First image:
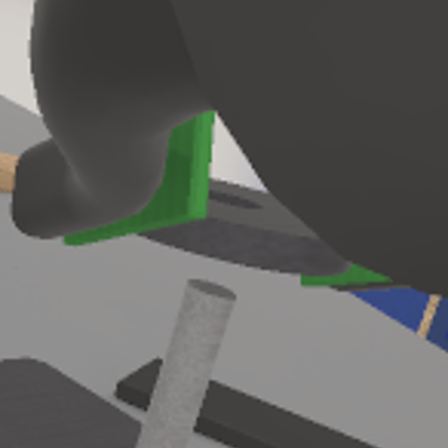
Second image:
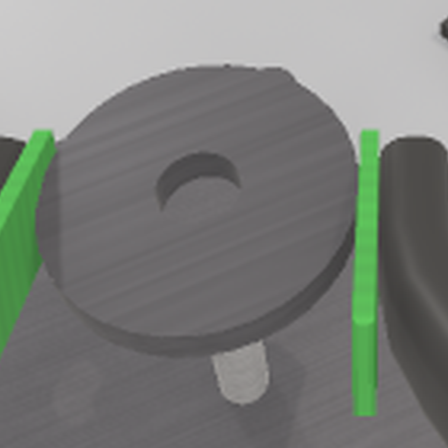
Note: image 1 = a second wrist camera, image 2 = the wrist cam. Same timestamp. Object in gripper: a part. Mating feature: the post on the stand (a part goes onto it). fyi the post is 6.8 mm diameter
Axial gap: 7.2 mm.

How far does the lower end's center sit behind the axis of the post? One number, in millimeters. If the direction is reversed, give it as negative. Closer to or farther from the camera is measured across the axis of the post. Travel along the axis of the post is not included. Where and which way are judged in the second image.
1
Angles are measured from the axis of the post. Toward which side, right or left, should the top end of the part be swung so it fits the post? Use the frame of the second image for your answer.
right
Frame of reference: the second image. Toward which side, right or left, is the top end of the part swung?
left
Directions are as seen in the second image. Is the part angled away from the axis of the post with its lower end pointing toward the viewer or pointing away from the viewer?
Toward
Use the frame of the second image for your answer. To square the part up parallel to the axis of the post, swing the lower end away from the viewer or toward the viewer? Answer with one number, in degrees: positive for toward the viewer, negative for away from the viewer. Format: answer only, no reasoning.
-3
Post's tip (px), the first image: (212, 288)
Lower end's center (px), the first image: (220, 233)
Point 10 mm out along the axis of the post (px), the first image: (234, 217)
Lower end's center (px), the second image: (205, 211)
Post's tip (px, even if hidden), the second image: (215, 255)
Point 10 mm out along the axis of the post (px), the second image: (205, 209)
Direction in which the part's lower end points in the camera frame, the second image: [0.04, 0.70, 0.72]
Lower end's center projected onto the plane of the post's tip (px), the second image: (212, 244)
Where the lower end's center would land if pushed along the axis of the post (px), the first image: (204, 284)
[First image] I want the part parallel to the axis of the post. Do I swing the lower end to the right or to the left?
Left
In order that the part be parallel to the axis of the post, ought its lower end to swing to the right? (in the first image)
No
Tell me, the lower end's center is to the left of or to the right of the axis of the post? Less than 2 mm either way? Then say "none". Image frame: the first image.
none
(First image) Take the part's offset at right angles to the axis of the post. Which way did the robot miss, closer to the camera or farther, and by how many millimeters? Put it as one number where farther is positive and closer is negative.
+1 mm
